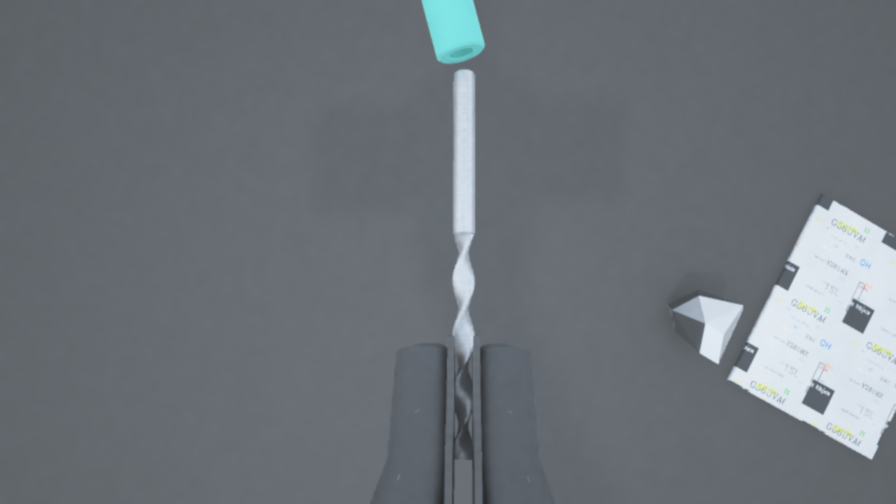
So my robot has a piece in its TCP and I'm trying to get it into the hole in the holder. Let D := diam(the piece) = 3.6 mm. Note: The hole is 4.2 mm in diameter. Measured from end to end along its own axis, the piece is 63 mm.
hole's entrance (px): (461,54)
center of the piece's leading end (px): (464,73)
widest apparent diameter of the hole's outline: 25 px
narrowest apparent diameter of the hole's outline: 8 px
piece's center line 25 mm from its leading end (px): (463,214)
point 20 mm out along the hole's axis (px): (491,167)
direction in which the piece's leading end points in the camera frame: [0.01, -0.98, 0.17]
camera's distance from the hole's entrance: 10.5 cm
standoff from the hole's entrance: 3 mm
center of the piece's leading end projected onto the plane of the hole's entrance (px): (460,57)
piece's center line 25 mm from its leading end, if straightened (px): (501,213)
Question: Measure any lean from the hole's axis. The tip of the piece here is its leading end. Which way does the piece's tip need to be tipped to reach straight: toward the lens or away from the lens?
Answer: Toward the lens, by 10.8°.
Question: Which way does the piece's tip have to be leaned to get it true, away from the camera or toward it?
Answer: Toward
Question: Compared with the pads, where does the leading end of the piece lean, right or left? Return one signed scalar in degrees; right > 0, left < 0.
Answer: 0.0
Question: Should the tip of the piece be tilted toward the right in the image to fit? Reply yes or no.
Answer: no
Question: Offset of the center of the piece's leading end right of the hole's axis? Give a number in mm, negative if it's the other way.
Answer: 0
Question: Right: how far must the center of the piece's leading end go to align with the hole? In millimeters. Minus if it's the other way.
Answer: 0
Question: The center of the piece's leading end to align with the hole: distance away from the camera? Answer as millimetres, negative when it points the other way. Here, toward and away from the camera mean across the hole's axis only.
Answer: -1
